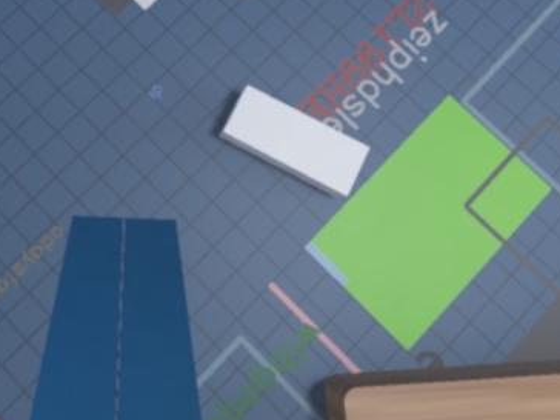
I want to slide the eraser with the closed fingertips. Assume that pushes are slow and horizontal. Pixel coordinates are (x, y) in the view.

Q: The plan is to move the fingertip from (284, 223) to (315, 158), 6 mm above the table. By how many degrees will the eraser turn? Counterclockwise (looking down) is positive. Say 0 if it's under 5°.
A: 31
